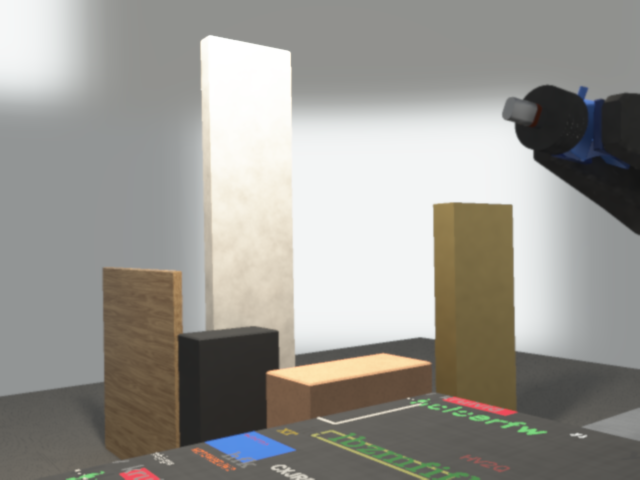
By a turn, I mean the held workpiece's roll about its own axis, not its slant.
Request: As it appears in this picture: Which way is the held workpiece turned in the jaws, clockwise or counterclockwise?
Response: Clockwise
